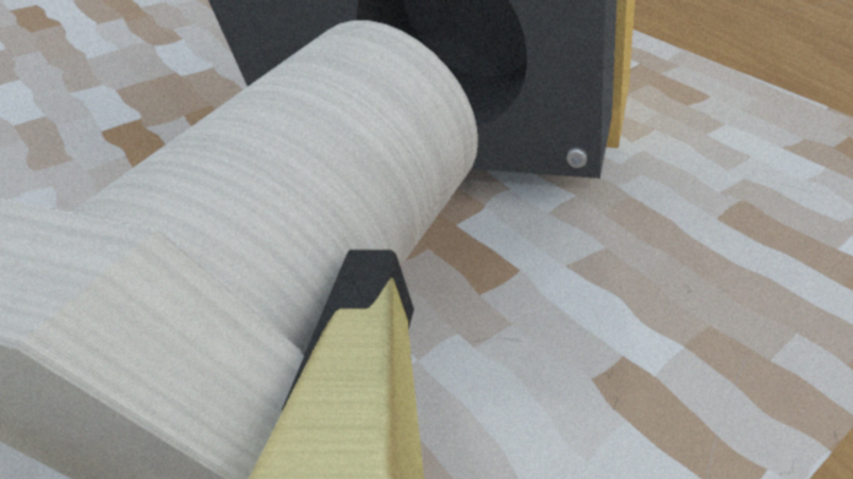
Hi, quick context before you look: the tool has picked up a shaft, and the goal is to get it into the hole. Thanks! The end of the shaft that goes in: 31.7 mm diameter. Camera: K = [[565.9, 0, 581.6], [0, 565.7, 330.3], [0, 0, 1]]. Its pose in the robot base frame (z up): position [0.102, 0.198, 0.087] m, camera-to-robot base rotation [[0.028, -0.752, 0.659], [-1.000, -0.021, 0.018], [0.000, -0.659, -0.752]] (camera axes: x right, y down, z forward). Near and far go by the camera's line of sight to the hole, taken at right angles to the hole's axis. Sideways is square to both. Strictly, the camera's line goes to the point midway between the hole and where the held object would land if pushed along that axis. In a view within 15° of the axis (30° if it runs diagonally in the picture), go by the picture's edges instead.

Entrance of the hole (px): [442, 47]
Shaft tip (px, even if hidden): [399, 110]
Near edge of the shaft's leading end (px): [434, 58]
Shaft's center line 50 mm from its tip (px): [209, 303]
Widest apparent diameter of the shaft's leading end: 172 px
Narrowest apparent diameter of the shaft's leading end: 113 px
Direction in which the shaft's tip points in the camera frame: [0.27, -0.73, 0.63]
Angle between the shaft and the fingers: 15.6°
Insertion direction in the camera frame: [0.13, -0.75, 0.65]
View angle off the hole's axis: 29.7°
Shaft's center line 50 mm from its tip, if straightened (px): [260, 310]
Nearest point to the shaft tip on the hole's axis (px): [404, 102]
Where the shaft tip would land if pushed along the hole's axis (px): [437, 55]

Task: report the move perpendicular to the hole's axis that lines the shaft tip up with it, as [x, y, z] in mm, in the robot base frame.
[-0.1, -1.3, 1.6]

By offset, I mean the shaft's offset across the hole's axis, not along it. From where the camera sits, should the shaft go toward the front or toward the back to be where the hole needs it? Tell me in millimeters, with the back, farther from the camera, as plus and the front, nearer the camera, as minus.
-2 mm

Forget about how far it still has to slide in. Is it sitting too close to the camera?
No

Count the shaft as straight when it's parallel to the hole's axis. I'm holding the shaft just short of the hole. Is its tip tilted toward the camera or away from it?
Toward the camera.

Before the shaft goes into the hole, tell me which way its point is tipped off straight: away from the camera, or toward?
Toward

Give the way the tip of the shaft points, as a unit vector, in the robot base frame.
[0.97, -0.24, 0.00]

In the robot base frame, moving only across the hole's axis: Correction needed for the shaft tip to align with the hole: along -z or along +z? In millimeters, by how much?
+z, 2 mm
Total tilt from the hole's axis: 8.2°
